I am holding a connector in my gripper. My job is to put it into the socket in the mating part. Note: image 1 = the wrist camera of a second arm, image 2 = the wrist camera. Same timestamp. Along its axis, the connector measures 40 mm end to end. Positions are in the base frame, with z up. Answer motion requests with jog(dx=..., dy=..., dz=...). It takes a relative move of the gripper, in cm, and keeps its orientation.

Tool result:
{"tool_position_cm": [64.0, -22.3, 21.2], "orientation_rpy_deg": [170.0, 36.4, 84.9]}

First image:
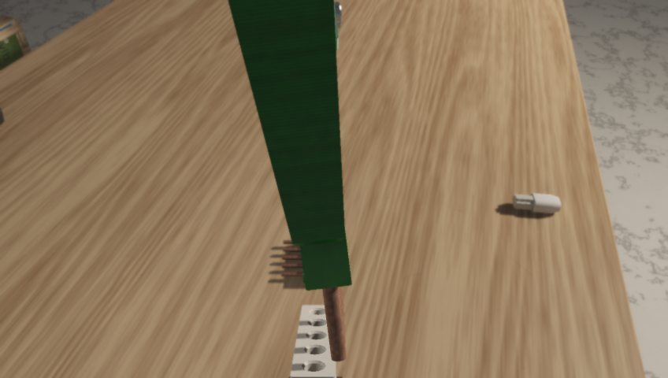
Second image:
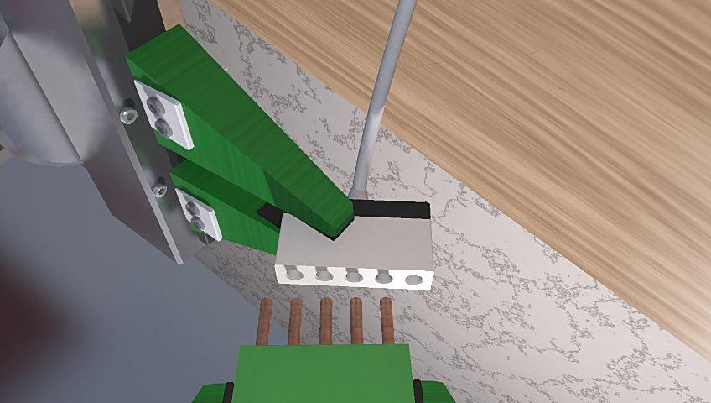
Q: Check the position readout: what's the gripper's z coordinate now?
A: 21.2 cm

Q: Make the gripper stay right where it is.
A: jog(dx=0.0, dy=0.0, dz=0.0)

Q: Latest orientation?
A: [170.0, 36.4, 84.9]
